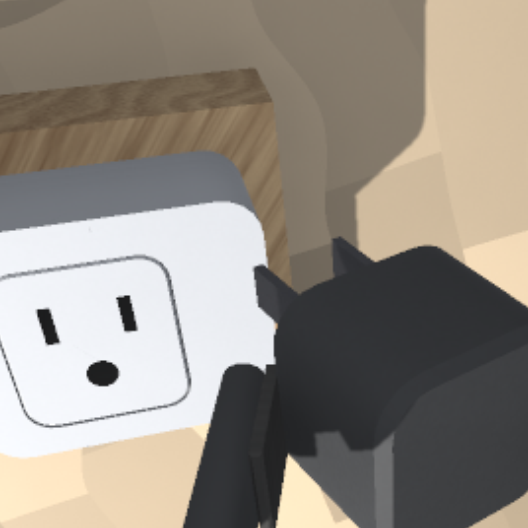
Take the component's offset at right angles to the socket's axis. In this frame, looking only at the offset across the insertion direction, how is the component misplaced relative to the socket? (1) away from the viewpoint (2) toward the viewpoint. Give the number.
2
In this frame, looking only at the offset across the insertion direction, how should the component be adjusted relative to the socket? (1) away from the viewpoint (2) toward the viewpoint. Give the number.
1
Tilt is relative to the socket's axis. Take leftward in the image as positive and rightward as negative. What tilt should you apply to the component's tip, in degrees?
-19°
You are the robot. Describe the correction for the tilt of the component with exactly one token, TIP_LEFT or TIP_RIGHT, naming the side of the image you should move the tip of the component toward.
TIP_RIGHT
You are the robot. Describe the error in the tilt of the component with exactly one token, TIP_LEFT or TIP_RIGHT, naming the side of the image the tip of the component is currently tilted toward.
TIP_LEFT
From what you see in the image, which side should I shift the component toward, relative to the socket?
The left
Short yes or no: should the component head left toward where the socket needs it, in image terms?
Yes
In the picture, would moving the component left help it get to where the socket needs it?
Yes
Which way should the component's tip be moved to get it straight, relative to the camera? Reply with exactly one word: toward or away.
away
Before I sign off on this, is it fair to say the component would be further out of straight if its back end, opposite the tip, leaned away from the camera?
Yes
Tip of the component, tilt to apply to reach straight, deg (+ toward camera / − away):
-2°
